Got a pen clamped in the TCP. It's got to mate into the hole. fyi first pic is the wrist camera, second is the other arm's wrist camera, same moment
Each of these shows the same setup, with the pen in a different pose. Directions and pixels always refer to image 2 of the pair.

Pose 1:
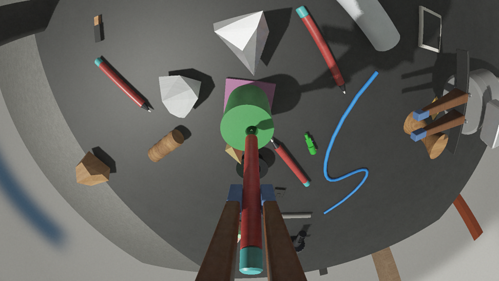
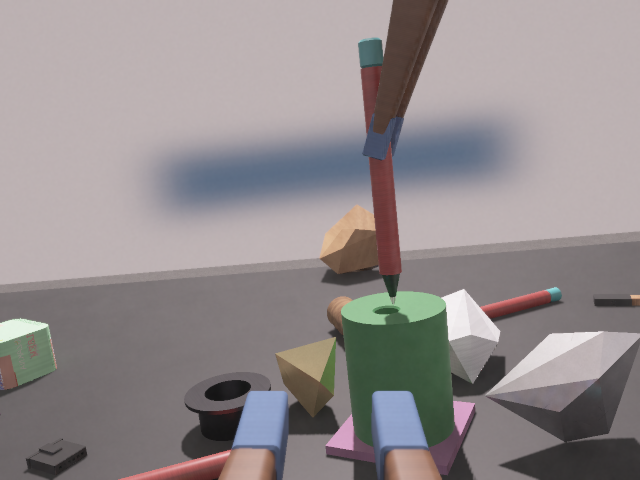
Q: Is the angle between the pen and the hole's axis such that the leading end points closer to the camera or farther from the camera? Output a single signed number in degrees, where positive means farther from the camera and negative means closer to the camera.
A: 0
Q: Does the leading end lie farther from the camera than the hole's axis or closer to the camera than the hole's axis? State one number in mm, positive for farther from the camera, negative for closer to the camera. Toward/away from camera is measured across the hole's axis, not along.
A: -0.1
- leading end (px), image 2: (393, 304)
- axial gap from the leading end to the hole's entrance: 2.4 mm

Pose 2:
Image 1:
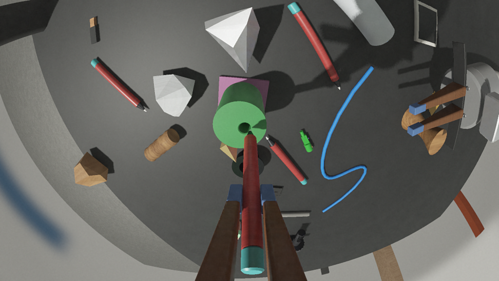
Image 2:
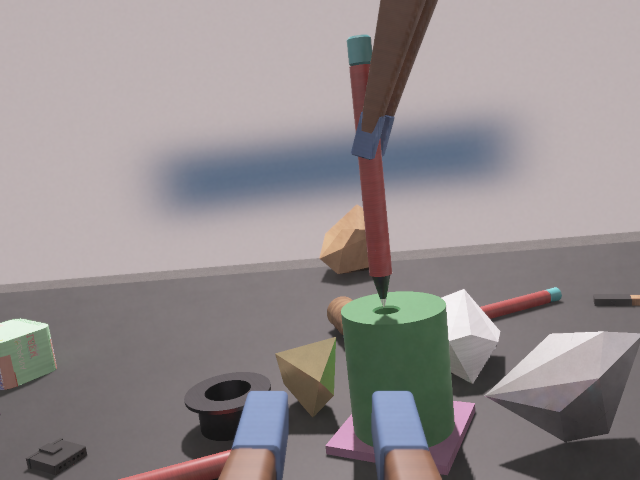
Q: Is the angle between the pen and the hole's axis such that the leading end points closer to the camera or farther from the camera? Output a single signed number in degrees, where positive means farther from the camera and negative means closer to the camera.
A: 0
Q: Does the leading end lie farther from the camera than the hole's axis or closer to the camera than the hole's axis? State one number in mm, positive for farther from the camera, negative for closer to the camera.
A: -4.7
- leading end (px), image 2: (383, 306)
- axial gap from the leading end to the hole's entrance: 3.3 mm

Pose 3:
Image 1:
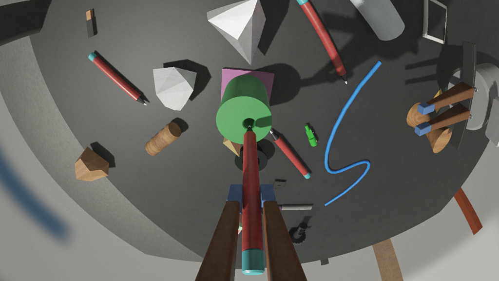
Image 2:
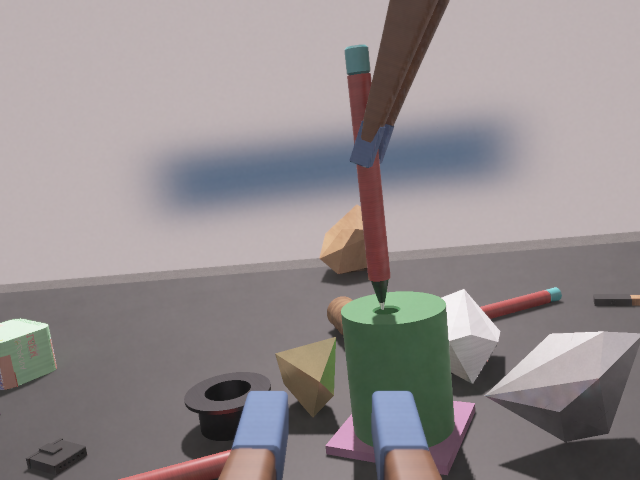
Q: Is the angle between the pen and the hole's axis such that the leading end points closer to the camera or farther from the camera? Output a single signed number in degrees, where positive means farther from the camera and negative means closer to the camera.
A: +1
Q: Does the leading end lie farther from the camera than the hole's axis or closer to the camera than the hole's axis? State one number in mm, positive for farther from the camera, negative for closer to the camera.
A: +0.3
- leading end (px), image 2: (382, 309)
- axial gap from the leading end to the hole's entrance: 0.2 mm

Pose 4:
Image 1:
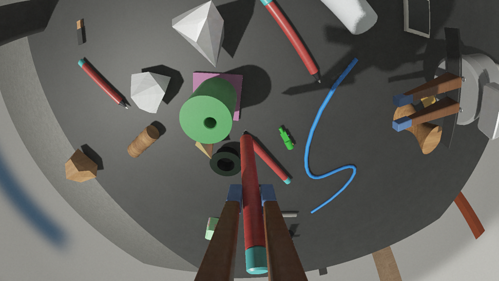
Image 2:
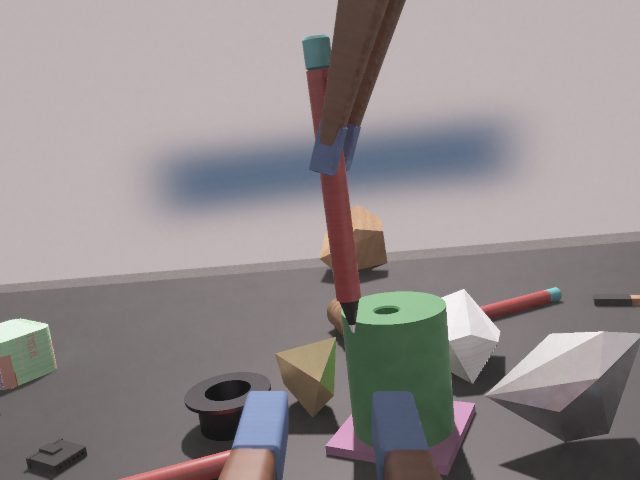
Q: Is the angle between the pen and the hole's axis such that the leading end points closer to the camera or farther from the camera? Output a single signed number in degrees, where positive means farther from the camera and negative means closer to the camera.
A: +4
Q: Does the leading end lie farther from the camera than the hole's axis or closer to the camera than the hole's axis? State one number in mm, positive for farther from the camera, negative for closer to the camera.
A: -27.6
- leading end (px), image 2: (353, 332)
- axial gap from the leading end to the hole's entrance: 0.7 mm
